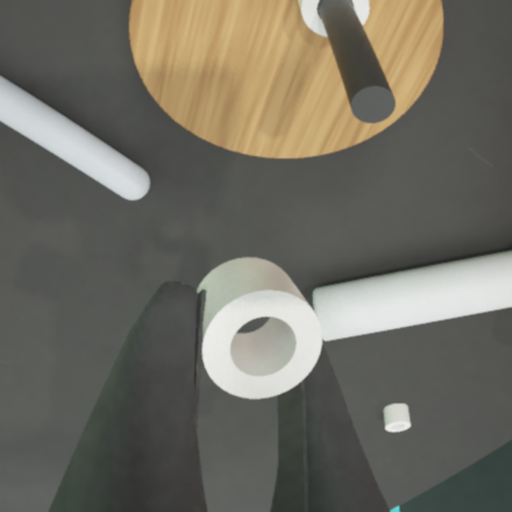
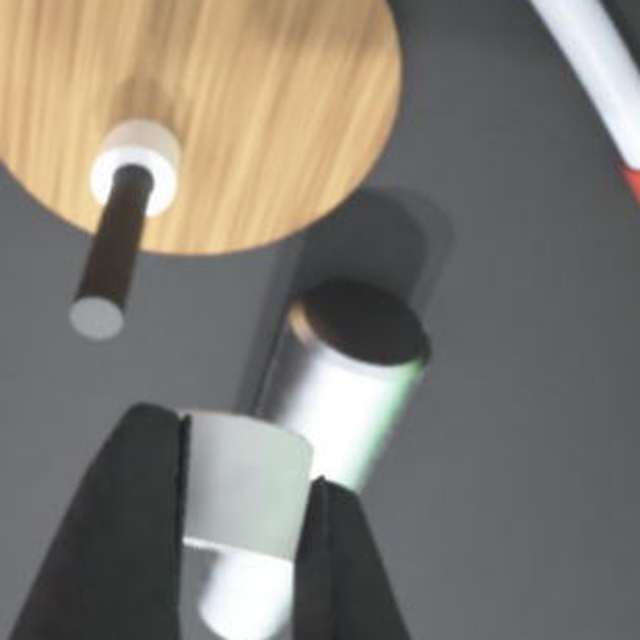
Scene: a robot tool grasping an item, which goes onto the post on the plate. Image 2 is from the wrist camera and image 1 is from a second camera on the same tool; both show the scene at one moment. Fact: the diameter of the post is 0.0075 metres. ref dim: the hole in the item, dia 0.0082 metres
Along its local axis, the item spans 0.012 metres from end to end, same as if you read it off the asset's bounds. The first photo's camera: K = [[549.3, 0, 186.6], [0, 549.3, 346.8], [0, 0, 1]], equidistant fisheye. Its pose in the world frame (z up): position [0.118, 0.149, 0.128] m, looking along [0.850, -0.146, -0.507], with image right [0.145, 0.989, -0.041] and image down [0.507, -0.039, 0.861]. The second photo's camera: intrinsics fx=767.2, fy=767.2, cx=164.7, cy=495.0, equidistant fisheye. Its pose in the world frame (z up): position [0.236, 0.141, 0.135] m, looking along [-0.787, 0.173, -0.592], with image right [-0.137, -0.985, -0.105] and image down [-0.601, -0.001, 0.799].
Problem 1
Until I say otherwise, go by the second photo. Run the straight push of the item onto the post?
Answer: Not yet. Swing the item's rear end 4.2° to the right and 31.6° toward the viewer, pivoting on its leading end. Shift the item 19 mm to the left and 16 mm away from the viewer. Then push it straight on.
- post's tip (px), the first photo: x=373, y=105
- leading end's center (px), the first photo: x=245, y=307
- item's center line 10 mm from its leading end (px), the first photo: x=260, y=340
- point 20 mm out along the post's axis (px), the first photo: x=401, y=188
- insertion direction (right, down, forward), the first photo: [0.04, -0.86, 0.51]
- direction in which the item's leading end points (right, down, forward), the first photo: [-0.10, -0.48, 0.87]
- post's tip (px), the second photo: x=96, y=318
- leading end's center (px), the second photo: x=244, y=431
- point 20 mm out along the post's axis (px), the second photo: x=69, y=423
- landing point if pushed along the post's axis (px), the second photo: x=252, y=247
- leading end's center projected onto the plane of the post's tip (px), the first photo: x=240, y=159
